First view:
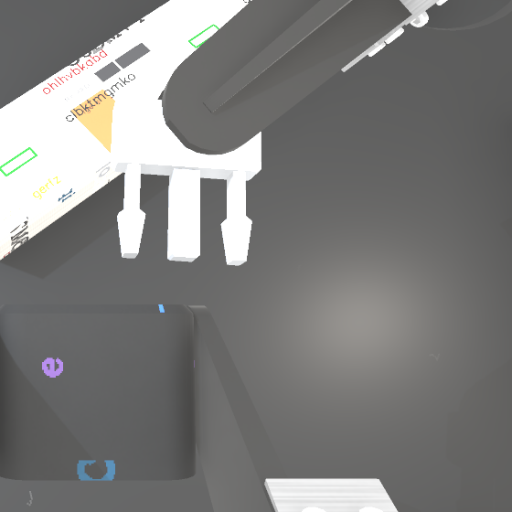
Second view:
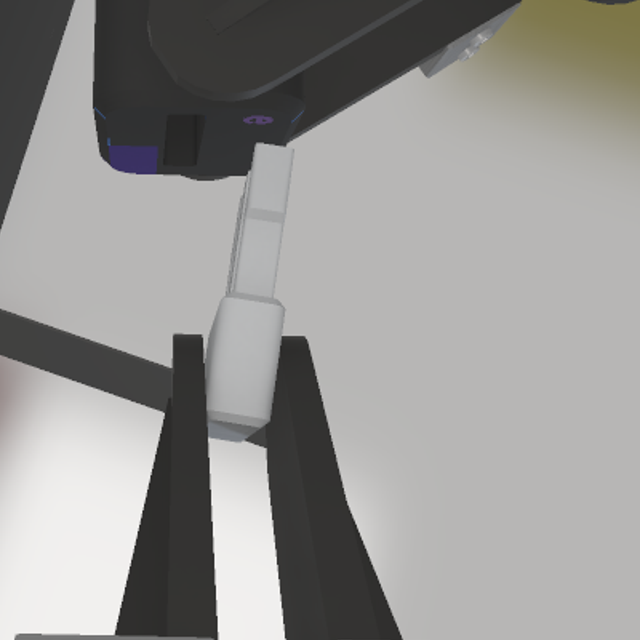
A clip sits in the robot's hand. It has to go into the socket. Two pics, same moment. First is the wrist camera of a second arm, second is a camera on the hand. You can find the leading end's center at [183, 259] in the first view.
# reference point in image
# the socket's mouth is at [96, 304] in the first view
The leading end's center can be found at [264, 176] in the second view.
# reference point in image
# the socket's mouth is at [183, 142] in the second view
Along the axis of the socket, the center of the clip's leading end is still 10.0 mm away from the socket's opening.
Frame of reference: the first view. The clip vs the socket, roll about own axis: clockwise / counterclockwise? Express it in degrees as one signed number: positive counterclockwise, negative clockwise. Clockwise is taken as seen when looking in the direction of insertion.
1
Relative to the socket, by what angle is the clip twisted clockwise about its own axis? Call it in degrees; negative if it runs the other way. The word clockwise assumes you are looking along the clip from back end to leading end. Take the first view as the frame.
-1
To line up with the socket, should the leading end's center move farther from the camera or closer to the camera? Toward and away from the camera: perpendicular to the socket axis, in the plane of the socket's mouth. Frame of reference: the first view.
farther
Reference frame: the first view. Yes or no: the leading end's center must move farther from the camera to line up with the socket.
yes
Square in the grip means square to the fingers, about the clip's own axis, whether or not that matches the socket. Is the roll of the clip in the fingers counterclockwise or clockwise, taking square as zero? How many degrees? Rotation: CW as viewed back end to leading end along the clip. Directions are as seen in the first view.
0 degrees
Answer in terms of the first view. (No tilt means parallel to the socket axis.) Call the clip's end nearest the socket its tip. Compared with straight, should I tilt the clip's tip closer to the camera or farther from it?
Farther from the camera.
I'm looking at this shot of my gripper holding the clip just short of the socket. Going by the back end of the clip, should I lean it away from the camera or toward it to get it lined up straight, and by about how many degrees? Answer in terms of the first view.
Toward the camera, 9°
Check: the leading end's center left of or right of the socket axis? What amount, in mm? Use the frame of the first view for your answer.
19.8 mm right
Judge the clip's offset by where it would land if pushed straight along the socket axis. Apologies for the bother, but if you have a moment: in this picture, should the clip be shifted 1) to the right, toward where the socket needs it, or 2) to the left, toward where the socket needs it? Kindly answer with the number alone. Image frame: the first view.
2
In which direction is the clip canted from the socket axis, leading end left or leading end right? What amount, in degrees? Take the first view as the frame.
2 degrees left
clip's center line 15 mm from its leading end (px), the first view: [184, 195]
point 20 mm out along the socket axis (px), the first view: [96, 221]
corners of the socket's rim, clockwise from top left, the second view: [167, 113], [206, 114], [196, 166], [162, 165]
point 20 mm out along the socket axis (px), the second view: [181, 264]
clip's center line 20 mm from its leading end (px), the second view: [244, 312]
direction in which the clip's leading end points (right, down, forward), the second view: [0.17, -0.96, 0.23]
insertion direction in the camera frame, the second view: [0.02, -0.99, 0.17]
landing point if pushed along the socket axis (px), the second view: [264, 109]
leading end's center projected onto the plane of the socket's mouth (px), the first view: [183, 304]
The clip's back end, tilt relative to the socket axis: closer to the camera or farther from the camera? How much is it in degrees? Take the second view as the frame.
4 degrees closer
